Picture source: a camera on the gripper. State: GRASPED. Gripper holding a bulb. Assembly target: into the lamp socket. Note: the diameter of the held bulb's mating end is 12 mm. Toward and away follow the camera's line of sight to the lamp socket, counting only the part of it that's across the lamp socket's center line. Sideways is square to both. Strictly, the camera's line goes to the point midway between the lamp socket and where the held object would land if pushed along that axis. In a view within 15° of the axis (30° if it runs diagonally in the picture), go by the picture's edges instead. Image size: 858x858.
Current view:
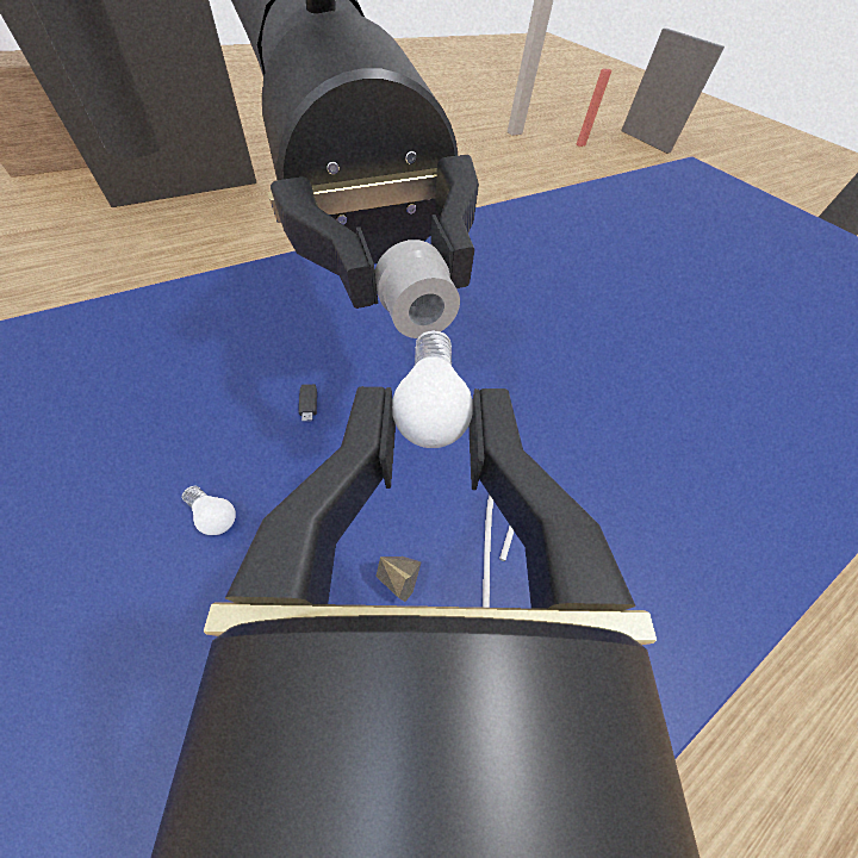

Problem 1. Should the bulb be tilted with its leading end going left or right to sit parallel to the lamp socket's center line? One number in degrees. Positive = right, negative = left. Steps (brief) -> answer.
Leading end at (433, 343)
30 mm back along its center line: (432, 418)
If it were straight, that would be at (466, 411)
The difference has a component of 33.4 px left
At about 3.48 px/mm, that's 33.4 / 3.48 = 9.6 mm
Its rear end leans asin(9.6 / 30) = 19° that way, so its leading end points right
=> -19
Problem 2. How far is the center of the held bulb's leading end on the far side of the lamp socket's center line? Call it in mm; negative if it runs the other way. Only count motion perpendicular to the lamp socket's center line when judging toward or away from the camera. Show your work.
Leading end at (433, 343), lamp socket at (426, 310)
Gap along the axis ≈ 18.9 mm
Pushed straight in, it lands at (416, 308)
Its miss has a component of 6.1 px toward the camera
Scale that way ≈ 2.19 px/mm
Offset = 6.1 / 2.19 = 2.8 mm
=> -2.8
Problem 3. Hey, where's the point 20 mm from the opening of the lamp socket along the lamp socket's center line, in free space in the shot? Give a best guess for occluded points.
(445, 346)
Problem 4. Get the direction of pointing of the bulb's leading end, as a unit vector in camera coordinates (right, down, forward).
[0.02, -0.84, 0.54]
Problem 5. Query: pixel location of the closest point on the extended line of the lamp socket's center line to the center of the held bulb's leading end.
(444, 344)
